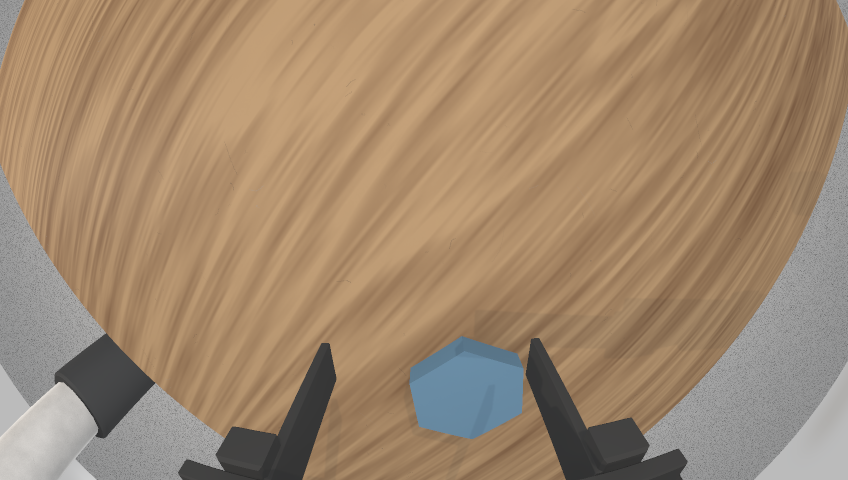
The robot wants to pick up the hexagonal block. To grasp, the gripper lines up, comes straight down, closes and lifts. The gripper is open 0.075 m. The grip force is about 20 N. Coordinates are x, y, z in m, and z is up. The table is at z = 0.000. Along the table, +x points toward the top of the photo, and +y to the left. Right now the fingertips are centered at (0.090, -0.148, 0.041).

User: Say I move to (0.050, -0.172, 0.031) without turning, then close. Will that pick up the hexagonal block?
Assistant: No

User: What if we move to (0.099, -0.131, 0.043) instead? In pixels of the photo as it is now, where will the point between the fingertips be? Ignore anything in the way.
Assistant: (383, 345)

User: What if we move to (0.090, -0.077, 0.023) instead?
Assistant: (273, 331)

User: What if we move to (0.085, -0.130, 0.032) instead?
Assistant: (387, 359)
